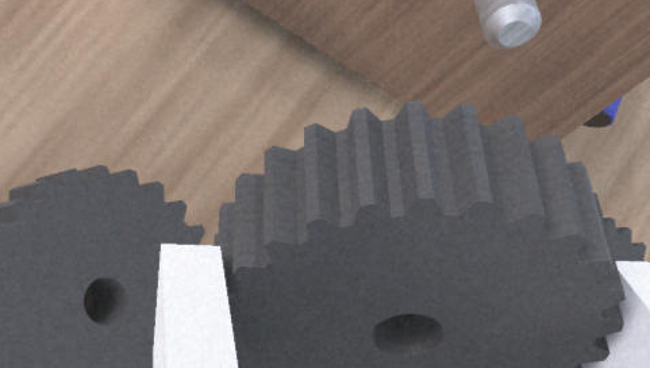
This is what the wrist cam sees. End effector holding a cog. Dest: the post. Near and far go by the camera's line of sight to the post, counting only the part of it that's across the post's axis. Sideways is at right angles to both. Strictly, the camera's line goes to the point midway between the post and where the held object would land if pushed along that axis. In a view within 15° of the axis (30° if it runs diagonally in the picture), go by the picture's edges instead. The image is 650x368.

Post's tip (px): [514, 33]
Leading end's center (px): [397, 241]
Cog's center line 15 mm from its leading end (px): [407, 331]
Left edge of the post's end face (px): [498, 38]
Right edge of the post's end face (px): [531, 28]
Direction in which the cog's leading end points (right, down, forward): [0.12, -0.77, 0.62]
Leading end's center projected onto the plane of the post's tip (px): [366, 53]
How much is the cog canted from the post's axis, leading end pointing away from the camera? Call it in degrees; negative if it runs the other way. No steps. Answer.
0
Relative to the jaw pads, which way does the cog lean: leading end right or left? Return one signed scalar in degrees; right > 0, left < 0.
4
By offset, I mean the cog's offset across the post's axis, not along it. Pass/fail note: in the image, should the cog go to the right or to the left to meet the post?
To the right
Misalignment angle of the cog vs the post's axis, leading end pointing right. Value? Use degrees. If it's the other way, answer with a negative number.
2
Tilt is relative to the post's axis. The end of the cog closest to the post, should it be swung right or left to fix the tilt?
It should be swung left.
